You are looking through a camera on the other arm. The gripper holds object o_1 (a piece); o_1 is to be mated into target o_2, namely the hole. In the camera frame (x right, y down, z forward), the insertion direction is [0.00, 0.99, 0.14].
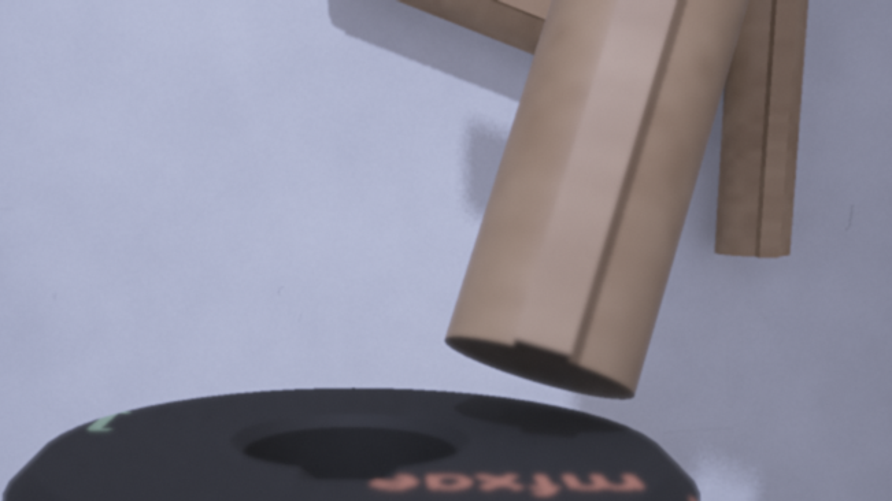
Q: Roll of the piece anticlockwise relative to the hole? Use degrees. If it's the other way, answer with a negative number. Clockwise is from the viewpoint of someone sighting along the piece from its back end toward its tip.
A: -11

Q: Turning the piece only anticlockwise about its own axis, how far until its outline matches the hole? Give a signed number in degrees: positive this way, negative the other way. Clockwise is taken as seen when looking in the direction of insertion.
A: +11

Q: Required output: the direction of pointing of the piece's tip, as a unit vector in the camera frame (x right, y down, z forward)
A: [-0.31, 0.94, -0.12]

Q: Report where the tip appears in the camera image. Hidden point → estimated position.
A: (537, 368)

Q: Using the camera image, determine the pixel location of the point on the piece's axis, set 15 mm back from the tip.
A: (591, 190)

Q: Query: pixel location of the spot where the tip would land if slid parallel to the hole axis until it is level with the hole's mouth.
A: (536, 424)

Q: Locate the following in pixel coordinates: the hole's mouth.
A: (350, 438)

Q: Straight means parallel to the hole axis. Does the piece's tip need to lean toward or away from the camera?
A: It needs to lean away from the camera.

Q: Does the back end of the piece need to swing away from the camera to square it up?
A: No

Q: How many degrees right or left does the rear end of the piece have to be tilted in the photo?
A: 17° left.

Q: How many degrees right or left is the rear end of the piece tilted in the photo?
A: 17° right.

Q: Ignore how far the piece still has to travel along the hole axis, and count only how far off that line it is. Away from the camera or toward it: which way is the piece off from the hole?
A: away

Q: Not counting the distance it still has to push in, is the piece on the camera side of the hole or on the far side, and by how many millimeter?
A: On the far side, 6 mm.

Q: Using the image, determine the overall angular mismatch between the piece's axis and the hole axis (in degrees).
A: 24
